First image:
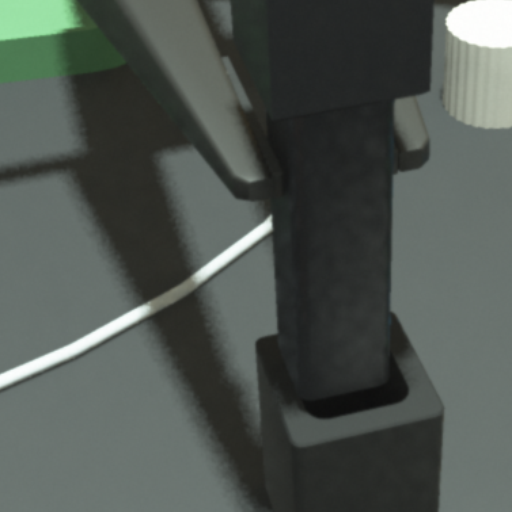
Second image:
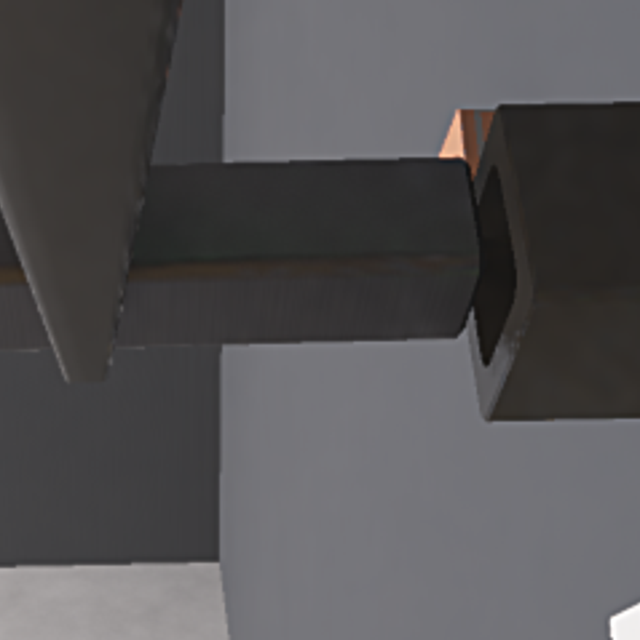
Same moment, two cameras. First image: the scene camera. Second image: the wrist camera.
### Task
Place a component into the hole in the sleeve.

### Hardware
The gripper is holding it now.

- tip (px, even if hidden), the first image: (332, 363)
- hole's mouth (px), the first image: (346, 373)
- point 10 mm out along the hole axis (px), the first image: (345, 331)
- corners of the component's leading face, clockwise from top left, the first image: (281, 343), (358, 327), (385, 383), (304, 401)
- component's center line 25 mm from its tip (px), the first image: (330, 254)
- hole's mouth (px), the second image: (489, 267)
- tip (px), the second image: (465, 249)
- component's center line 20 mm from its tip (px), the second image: (292, 253)
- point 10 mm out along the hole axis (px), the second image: (402, 269)
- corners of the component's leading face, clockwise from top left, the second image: (469, 159), (487, 262), (462, 336), (446, 237)
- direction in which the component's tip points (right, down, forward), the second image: [1.00, -0.03, 0.01]
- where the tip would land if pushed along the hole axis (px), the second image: (487, 248)
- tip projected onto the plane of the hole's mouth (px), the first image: (332, 373)
